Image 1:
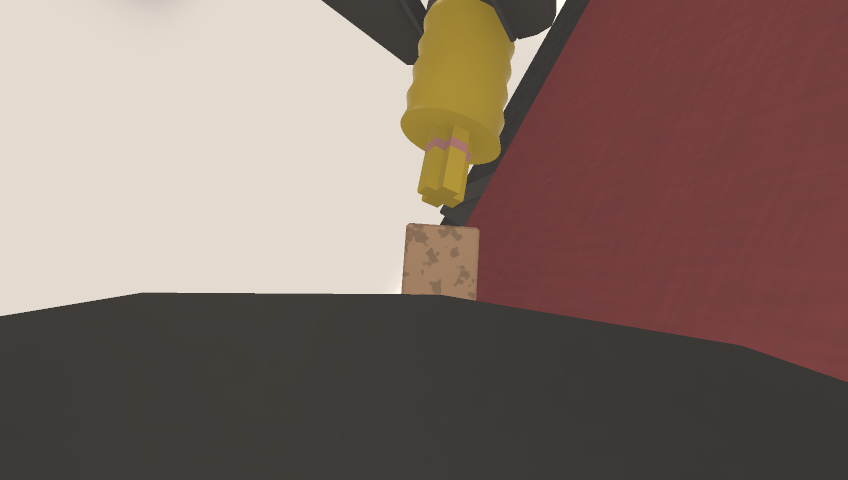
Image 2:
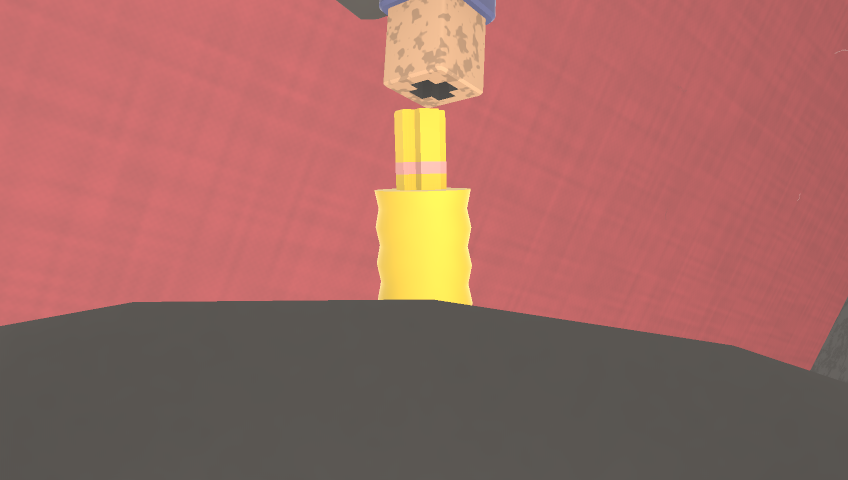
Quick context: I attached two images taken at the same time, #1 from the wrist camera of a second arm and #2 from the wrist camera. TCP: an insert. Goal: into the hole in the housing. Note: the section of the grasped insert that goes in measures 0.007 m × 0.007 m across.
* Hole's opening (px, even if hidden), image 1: (441, 231)
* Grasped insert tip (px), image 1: (439, 197)
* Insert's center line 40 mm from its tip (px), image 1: (473, 16)
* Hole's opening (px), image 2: (433, 90)
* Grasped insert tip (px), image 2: (419, 110)
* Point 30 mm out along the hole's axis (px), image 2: (423, 281)
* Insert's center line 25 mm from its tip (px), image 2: (423, 275)
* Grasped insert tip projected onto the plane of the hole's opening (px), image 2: (421, 80)
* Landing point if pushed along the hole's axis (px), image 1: (438, 226)
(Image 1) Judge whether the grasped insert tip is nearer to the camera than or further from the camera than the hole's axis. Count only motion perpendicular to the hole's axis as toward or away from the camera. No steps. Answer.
Nearer
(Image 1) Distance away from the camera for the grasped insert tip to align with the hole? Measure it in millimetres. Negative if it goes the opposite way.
4.0
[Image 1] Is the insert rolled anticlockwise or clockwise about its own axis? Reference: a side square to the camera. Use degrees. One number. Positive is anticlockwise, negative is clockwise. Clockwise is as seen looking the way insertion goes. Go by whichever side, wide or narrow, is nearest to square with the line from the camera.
26
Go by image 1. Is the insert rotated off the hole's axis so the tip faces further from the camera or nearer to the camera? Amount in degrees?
Nearer, 15°
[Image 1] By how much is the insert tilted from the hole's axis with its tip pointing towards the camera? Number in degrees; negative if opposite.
15
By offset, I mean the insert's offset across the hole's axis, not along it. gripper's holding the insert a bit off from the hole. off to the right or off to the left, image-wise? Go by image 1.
to the left
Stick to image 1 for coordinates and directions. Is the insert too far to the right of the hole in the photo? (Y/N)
N
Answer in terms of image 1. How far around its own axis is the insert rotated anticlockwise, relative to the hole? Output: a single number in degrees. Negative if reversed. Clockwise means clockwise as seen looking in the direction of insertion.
27
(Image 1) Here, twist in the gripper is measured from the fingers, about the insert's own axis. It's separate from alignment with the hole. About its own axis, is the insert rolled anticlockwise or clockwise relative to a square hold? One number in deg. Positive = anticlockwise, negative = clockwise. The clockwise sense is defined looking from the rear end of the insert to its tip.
-26
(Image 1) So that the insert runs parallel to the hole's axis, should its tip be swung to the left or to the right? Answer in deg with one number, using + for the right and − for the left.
6
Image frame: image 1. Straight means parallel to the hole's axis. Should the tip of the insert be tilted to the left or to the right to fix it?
The tip should be tilted to the right.
